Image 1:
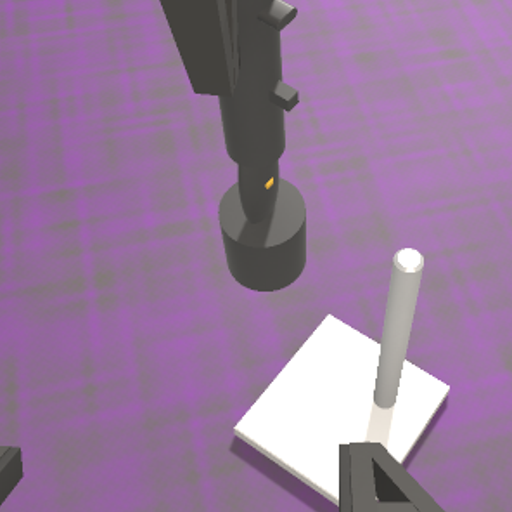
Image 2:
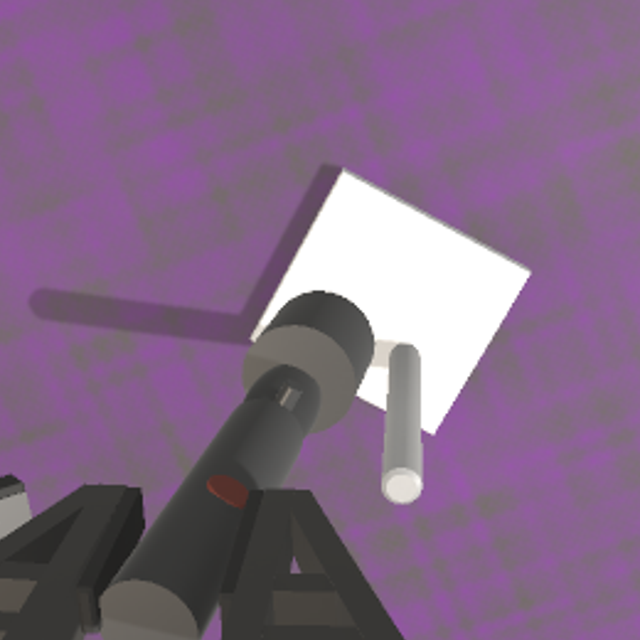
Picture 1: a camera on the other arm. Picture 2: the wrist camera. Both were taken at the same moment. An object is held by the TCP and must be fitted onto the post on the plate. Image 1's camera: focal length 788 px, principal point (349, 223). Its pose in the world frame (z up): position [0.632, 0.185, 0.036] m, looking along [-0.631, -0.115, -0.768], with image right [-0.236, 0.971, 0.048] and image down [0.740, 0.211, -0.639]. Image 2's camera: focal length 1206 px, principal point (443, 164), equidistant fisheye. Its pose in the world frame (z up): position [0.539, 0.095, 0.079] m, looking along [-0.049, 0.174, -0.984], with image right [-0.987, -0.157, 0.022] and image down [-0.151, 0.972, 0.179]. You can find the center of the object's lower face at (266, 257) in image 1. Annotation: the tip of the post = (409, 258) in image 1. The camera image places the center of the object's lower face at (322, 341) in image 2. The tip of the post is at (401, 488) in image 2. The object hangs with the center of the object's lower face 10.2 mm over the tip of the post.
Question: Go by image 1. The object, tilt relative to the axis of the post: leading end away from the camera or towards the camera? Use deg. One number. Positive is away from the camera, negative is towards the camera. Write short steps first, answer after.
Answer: If it were straight, the object would be seen about 37° from end-on
It's seen about 30° from end-on
Its back end leans 37 - 30 = 7° towards the camera, so its leading end points away from the camera
Final answer: 7

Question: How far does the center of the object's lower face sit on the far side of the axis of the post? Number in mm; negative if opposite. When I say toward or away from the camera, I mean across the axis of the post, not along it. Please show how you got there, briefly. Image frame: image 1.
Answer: Image 1: leading end at (266, 257), post at (409, 258)
Image 2: leading end at (322, 341), post at (401, 488)
Let g be the gap along the axis, d the offset away from image 1's camera, and s the offset to the right in image 1
s ≈ -28.9 mm
In image 1 it looks -4.7 mm out along the axis: 0.61 g + 0.78 d + 0.11 s = -4.7
In image 2 it looks -12.0 mm across the axis (right is positive): 1.0 d + 0.07 s = -12.0
Solving: g = 10.3 mm, d = -10.0 mm
Final answer: -10.0

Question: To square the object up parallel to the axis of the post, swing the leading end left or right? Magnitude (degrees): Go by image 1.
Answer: 0°
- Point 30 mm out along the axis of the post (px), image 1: (426, 158)
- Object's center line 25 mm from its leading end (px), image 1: (259, 181)
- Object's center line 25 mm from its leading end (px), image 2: (283, 404)
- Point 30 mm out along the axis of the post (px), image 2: (399, 581)
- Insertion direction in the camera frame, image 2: [-0.02, -0.18, 0.98]
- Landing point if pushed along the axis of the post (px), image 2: (327, 319)
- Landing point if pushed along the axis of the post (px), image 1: (268, 287)
